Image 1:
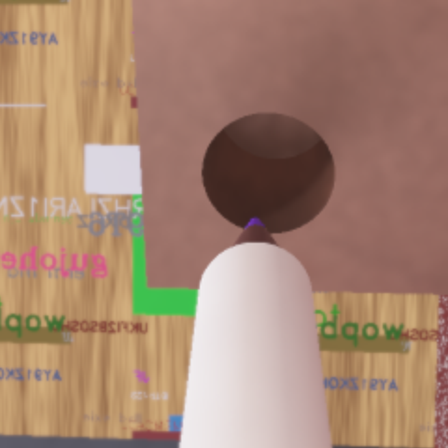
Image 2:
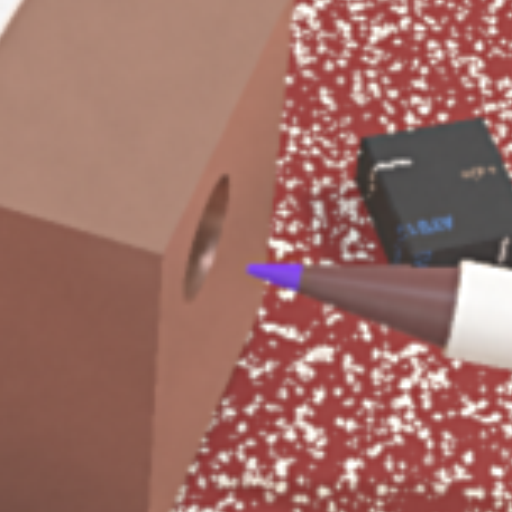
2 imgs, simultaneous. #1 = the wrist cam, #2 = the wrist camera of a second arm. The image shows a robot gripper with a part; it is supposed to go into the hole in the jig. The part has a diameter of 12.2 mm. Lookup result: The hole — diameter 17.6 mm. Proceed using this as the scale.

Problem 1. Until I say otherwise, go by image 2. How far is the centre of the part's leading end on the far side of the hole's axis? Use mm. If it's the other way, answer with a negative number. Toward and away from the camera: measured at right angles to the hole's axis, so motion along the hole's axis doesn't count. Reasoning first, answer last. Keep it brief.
Image 2: leading end at x=247, y=268, hole at x=206, y=239
Image 1: leading end at x=255, y=222, hole at x=268, y=174
Let g be the gap along the axis, d the offset away from image 2's camera, and s the offset downward in image 2
s ≈ 2.0 mm
In image 2 it looks 6.0 mm out along the axis: 0.98 g + 0.18 d = 6.0
In image 1 it looks -1.0 mm across the axis (right is positive): 0.72 d + 0.69 s = -1.0
Solving: g = 6.7 mm, d = -3.3 mm
Final answer: -3.3
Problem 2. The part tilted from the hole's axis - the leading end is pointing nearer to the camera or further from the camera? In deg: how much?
Nearer, 8 degrees
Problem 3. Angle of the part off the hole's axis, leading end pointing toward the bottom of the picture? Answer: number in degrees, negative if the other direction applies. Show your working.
Leading end at x=247, y=268
30 mm back along its center line: x=481, y=314
If it were straight, that would be at x=476, y=336
The difference has a component of 22.9 px toward the top of the picture
At about 7.98 px/mm, that's 22.9 / 7.98 = 2.9 mm
Its rear end leans asin(2.9 / 30) = 6° that way, so its leading end points toward the bottom of the picture
Final answer: +6
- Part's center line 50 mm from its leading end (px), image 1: x=255, y=391
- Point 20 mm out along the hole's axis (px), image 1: x=261, y=246
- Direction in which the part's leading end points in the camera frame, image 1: [0.02, -0.29, 0.96]
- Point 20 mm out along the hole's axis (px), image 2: x=356, y=284
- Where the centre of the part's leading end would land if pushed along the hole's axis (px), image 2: x=197, y=253
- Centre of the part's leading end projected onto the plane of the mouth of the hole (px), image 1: x=258, y=199
